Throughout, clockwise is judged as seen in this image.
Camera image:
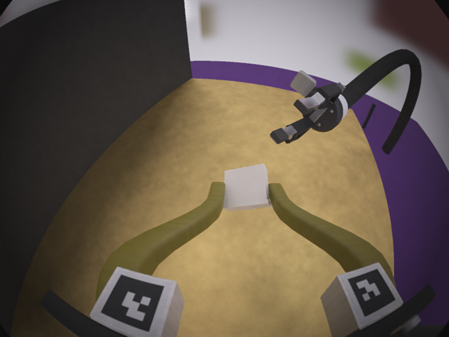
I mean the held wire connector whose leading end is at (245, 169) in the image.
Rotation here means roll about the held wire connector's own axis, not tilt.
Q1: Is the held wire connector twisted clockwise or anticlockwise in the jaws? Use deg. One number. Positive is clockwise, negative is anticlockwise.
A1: -24
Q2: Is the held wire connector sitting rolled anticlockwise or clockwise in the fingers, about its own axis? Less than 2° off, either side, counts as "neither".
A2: anticlockwise
